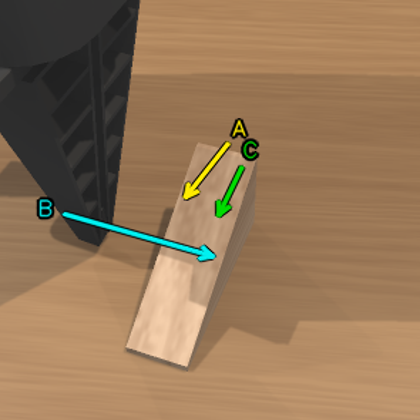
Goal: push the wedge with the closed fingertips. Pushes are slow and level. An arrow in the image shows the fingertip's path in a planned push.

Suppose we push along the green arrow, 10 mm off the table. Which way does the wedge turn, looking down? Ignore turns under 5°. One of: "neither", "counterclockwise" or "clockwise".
neither
